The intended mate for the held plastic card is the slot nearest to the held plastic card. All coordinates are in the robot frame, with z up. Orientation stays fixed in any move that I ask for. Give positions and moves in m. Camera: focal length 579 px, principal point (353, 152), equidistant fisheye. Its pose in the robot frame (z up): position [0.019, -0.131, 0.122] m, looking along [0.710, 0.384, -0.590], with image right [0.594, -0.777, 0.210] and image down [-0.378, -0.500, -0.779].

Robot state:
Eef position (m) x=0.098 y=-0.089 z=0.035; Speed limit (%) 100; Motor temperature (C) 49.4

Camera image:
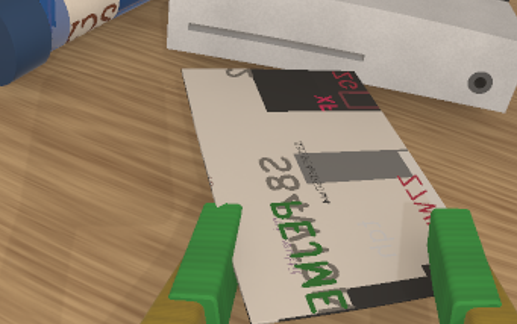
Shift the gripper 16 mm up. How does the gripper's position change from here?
x=0.000 y=0.000 z=0.016
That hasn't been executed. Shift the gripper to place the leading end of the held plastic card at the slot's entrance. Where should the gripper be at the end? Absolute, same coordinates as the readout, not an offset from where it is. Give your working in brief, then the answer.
Now at x=0.098 y=-0.089 z=0.035
Move by x=0.008 y=0.007 z=0.004
x: 0.098 + 0.008 = 0.106
y: -0.089 + 0.007 = -0.082
z: 0.035 + 0.004 = 0.039
Answer: x=0.106 y=-0.082 z=0.039
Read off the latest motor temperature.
49.4 C
